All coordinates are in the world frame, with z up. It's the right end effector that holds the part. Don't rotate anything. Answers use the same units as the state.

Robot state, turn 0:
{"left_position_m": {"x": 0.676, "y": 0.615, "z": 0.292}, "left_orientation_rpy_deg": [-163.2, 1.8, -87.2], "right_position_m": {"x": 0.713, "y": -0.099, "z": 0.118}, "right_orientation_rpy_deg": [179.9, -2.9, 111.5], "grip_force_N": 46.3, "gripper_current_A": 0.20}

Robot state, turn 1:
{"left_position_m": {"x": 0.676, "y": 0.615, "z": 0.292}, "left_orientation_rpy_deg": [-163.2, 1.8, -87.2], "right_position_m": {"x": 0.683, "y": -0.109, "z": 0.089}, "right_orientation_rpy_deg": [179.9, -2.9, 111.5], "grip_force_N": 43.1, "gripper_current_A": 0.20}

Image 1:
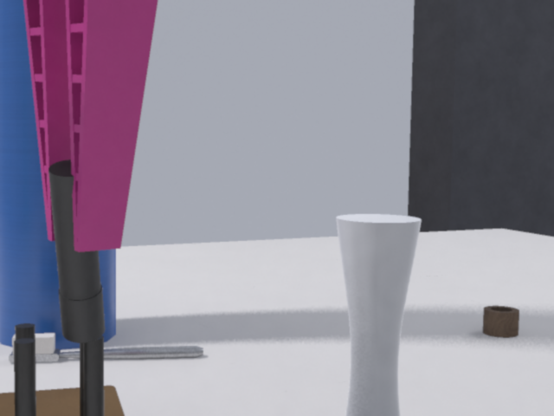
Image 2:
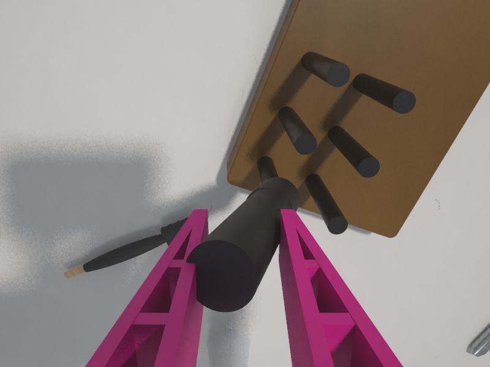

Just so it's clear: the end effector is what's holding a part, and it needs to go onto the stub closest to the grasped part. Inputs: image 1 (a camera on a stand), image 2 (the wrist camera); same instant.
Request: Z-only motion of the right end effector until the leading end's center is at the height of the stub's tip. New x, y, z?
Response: {"x": 0.683, "y": -0.109, "z": 0.086}
